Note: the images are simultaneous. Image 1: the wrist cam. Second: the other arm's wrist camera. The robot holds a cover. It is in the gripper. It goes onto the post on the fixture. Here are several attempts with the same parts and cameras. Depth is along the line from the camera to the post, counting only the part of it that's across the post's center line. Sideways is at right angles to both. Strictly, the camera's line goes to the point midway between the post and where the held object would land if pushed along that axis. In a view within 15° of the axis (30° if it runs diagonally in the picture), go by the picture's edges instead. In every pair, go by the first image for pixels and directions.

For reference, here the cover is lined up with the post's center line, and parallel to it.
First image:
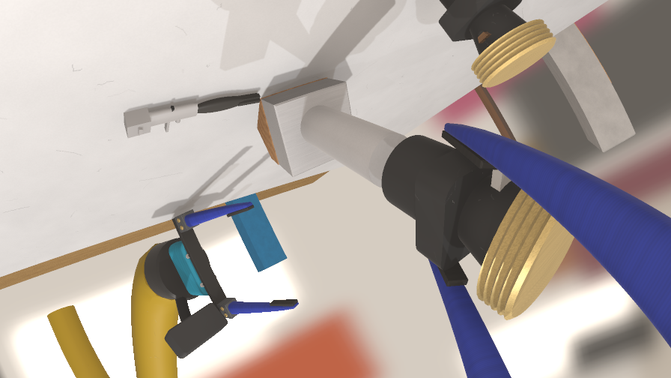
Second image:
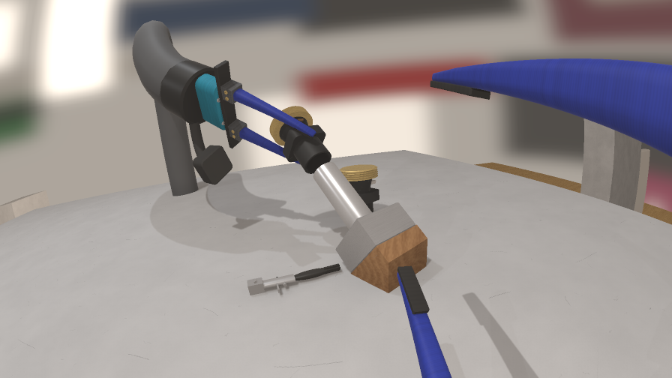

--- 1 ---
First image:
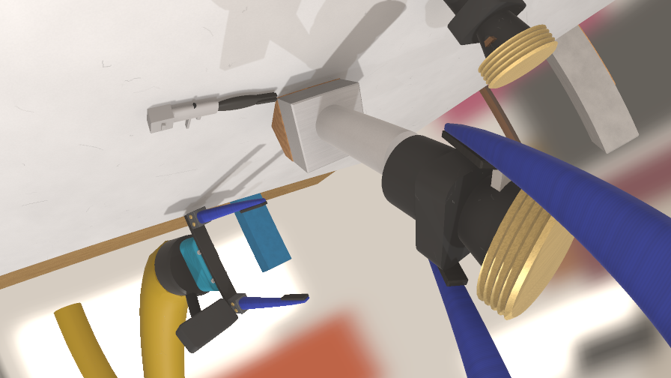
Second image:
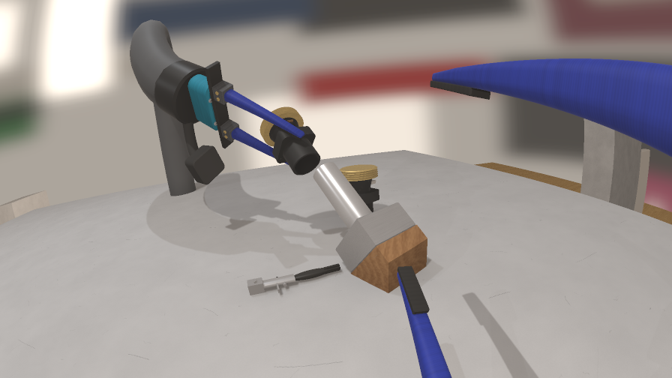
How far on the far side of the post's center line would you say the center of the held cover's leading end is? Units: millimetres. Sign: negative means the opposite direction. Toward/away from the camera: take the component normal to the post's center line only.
-9.3
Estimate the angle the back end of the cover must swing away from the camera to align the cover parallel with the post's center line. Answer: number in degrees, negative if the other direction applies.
-1
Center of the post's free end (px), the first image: [404, 157]

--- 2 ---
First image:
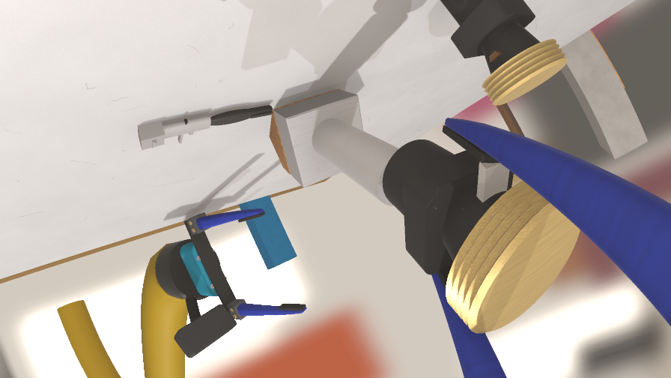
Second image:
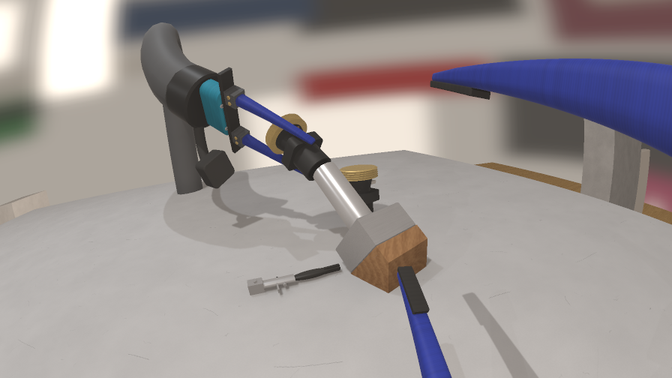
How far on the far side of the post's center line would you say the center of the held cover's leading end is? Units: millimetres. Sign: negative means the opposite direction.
-3.3
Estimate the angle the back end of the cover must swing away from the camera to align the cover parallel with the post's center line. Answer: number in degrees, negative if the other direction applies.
6
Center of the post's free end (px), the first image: [400, 180]

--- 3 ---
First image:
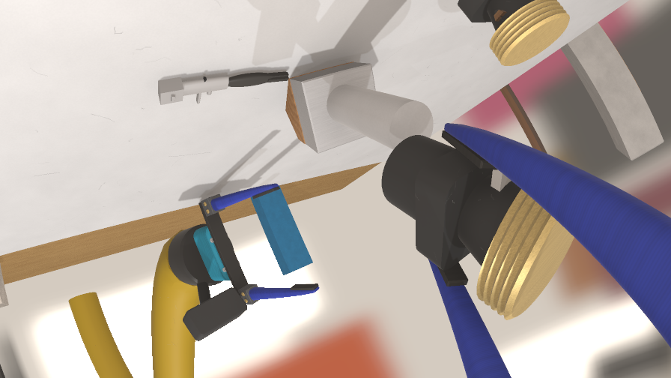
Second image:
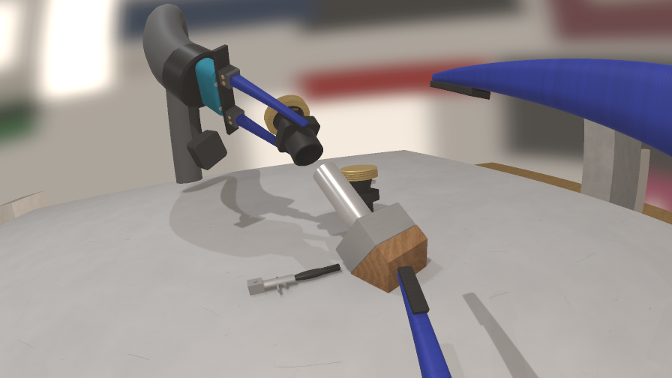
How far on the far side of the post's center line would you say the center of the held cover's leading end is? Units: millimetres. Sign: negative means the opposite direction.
-3.7
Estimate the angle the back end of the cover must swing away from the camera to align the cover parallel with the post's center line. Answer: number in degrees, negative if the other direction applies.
-6
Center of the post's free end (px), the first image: [412, 128]

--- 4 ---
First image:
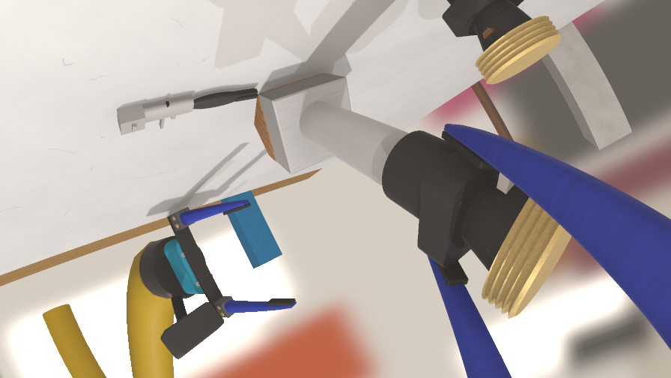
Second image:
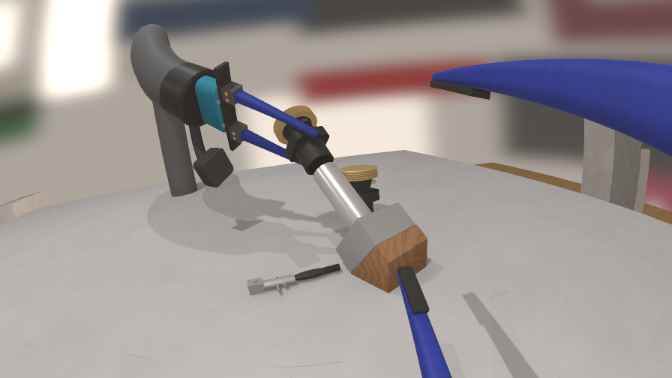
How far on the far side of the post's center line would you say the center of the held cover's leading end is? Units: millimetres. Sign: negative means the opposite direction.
0.2
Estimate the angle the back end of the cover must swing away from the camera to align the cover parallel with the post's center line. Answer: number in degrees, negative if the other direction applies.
-4
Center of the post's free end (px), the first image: [395, 159]

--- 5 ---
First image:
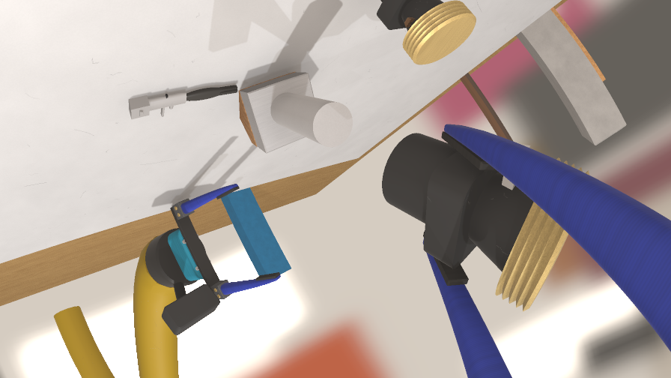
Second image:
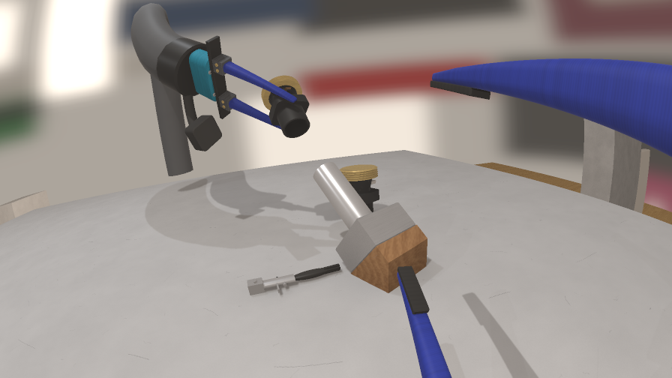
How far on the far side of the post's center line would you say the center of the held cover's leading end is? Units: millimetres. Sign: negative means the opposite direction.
2.7
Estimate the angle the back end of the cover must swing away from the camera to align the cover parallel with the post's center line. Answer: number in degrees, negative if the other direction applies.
-10
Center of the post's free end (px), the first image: [333, 124]
